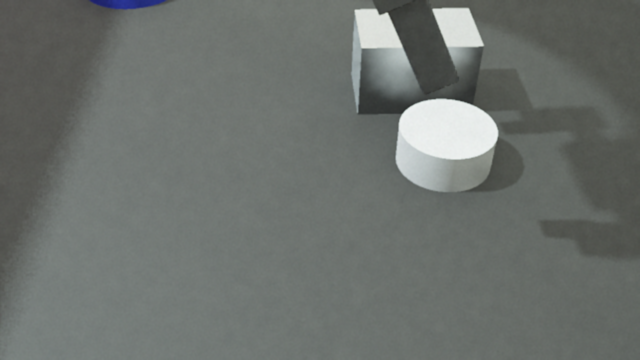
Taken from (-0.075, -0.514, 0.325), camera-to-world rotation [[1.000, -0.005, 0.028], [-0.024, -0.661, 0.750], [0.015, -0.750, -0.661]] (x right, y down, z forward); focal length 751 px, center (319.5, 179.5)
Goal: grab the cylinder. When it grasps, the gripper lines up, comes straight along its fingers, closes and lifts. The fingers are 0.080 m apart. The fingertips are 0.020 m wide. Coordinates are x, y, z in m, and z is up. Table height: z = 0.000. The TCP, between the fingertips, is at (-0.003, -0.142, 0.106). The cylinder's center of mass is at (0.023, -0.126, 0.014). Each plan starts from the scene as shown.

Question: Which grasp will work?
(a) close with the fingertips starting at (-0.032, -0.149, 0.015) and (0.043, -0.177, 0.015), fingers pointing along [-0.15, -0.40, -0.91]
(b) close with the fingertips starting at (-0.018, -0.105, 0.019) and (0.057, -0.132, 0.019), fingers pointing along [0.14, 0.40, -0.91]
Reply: (b)
